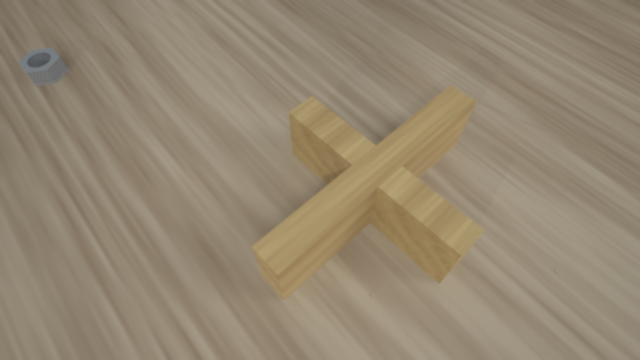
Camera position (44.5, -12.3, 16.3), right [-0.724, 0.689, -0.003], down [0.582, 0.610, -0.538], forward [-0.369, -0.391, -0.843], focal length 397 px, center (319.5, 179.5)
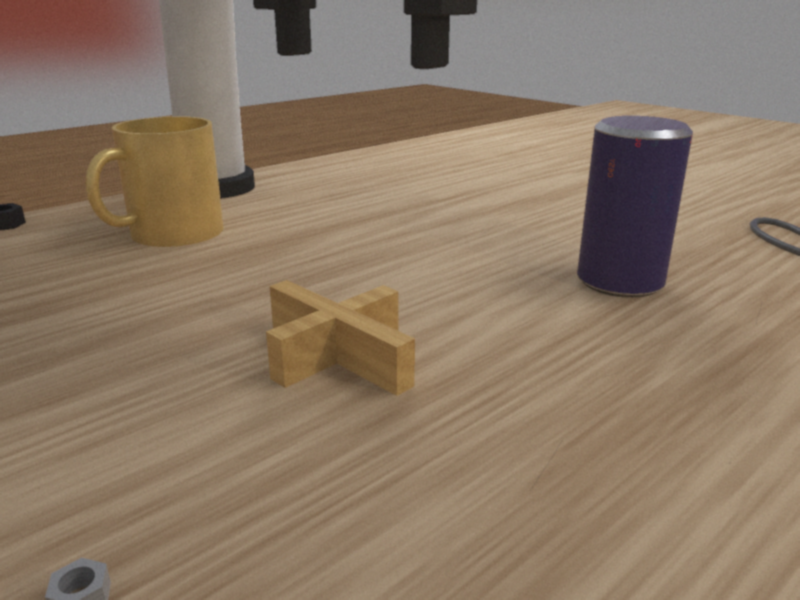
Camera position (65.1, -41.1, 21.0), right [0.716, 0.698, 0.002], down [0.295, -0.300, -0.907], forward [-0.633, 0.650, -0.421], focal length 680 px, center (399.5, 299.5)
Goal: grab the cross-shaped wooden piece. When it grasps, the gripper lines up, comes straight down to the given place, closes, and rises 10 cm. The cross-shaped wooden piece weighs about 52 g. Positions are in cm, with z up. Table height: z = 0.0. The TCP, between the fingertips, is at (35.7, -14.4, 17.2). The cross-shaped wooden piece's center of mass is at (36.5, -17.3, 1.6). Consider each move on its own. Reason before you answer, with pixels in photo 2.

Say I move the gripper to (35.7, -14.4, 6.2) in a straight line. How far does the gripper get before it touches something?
Path of the gripper's tip: (356, 60) to (361, 247)
Height above the table: 17.2 cm to 6.2 cm
Nothing is in the way.
Answer: All the way

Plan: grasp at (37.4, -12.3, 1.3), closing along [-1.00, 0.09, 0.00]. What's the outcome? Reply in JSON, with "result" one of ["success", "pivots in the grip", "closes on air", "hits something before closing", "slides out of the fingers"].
Open fingertips: (362, 293) and (452, 340)
Their height above the table: 1.3 cm
Way in: clear.
The fingers overlap it by 1.8 cm from their tips.
Width at the pads: 1.3 cm
Once gripped, the pads press on it about 5° from head-on.
Weight: about 52 g
Center of mass: (337, 333), 4.4 cm horizontally from the middle of where it's gripped
The pads can hold that.
Answer: {"result": "success"}

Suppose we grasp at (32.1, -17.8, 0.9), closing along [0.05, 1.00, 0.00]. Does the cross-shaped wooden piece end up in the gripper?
Open fingertips: (225, 344) and (340, 302)
Their height above the table: 0.9 cm
Way in: clear.
The fingers overlap it by 2.2 cm from their tips.
Width at the pads: 1.5 cm
Once gripped, the pads press on it about 5° from head-on.
Weight: about 52 g
Center of mass: (337, 333), 4.4 cm horizontally from the middle of where it's gripped
The pads can hold that.
Answer: Yes

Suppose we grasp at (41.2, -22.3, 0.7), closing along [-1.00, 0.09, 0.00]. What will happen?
Open fingertips: (279, 373) and (378, 447)
Their height above the table: 0.7 cm
Way in: a finger hits the cross-shaped wooden piece at (281, 327).
Answer: A finger hits the cross-shaped wooden piece on the way in.

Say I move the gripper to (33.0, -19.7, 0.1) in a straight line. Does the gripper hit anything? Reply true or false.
Path of the gripper's tip: (356, 60) to (273, 348)
Height above the table: 17.2 cm to 0.1 cm
After 15.0 cm, a finger hits the cross-shaped wooden piece at (356, 328).
Answer: true
